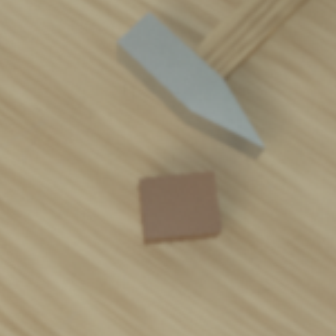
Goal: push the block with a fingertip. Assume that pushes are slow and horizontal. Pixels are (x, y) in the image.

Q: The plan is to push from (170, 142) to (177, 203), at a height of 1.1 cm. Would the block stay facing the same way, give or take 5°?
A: Yes
